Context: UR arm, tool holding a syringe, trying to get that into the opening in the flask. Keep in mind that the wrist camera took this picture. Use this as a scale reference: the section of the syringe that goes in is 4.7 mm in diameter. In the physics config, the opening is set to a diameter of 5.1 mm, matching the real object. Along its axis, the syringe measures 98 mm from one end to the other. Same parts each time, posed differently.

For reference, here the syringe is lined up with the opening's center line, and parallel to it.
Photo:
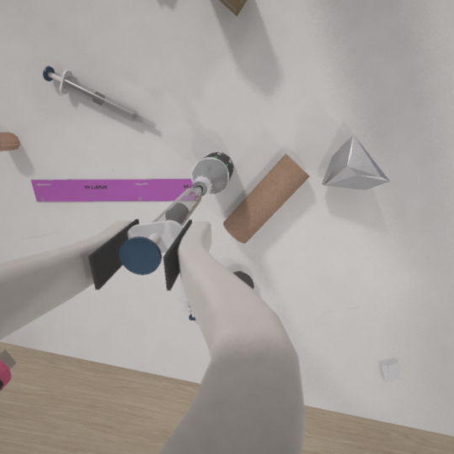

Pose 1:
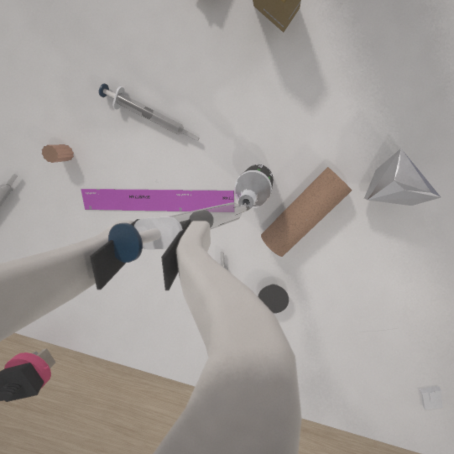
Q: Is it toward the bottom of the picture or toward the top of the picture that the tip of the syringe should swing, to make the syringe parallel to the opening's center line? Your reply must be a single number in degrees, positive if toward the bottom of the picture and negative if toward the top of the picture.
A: -6

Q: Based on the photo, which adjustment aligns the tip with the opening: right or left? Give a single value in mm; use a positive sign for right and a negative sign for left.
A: -0.9

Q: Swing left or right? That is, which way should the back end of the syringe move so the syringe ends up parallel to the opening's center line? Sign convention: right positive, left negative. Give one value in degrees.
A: 17
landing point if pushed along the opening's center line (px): (247, 206)

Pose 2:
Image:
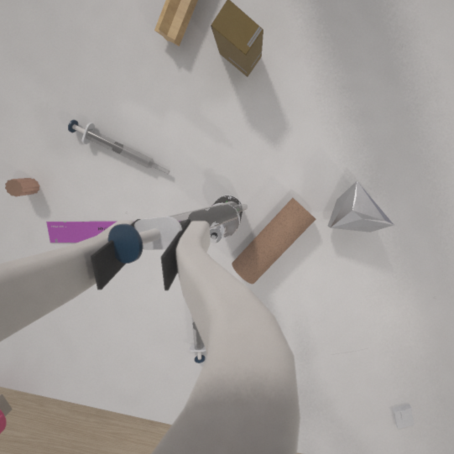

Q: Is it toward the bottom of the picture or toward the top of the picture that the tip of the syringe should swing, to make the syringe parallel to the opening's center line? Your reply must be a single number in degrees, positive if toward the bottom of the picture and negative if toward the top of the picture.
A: -2

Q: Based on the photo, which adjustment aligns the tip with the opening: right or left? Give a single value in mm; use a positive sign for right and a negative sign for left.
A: -21.1

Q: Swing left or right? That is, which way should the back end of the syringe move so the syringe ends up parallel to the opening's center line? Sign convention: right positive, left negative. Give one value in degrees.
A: 21
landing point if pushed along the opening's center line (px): (245, 205)

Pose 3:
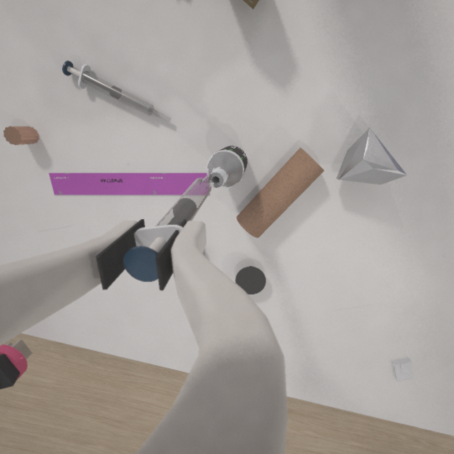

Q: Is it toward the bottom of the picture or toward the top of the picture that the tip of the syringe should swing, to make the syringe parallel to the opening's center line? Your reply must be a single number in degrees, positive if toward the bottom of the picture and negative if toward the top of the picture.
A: 7

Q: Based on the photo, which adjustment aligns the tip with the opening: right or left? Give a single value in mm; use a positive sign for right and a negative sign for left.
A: 2.8

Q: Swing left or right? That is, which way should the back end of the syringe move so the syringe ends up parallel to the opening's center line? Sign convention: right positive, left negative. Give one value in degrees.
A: 2
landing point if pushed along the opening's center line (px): (211, 175)

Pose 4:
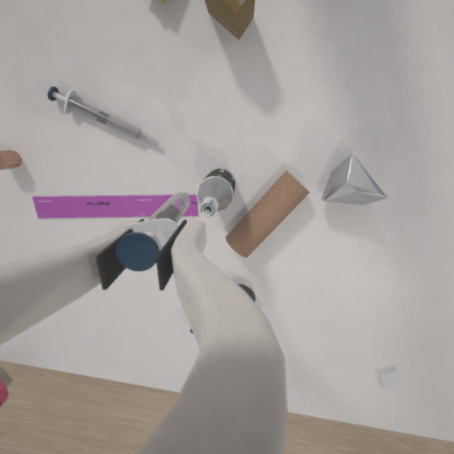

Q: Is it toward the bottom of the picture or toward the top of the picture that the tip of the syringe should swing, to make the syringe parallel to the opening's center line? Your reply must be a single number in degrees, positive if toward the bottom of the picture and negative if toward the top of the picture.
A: -2

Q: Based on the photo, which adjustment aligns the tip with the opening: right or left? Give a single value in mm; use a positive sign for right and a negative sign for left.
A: 13.2

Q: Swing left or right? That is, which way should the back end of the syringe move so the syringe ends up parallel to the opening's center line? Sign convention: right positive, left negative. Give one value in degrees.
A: -3
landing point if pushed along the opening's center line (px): (186, 194)

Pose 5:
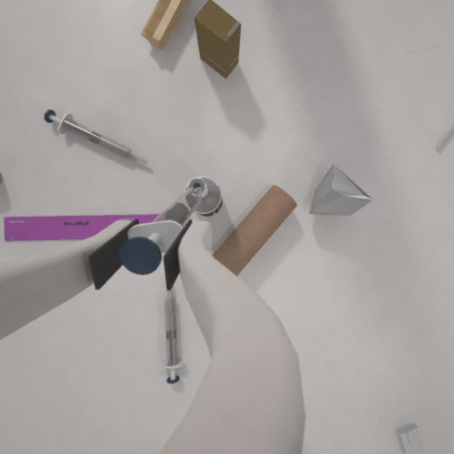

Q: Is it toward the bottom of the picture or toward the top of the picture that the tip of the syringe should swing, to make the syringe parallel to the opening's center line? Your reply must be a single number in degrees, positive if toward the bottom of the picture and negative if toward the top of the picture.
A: 20

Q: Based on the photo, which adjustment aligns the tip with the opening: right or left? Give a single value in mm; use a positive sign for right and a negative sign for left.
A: -1.4

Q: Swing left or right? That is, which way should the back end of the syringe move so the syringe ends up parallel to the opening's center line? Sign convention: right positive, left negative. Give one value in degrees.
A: 5
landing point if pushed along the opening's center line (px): (198, 189)

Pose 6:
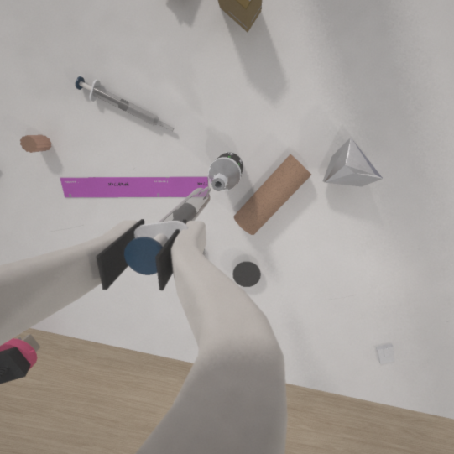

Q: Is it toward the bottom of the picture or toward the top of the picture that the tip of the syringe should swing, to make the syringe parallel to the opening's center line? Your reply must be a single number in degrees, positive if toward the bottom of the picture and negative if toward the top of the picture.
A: 0

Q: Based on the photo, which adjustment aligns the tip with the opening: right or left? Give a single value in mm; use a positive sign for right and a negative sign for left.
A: 2.5

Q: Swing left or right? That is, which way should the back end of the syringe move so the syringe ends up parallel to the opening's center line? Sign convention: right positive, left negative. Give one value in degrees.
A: 3
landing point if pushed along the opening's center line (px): (214, 180)

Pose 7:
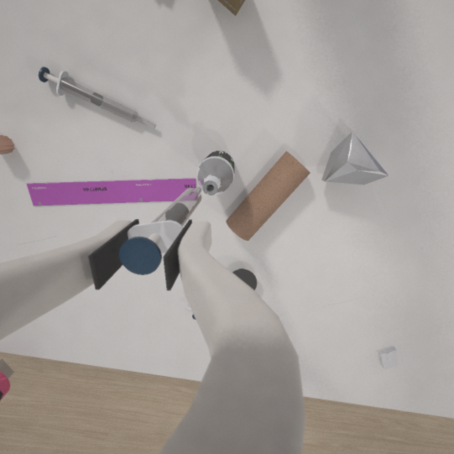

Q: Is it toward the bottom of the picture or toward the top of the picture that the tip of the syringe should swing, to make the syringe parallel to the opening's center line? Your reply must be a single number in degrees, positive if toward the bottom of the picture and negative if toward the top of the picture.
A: 0

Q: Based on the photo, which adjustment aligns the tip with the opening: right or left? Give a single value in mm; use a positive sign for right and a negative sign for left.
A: 6.9

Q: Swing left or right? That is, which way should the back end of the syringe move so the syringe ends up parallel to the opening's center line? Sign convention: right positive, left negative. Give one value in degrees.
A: 3
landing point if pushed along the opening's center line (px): (199, 188)
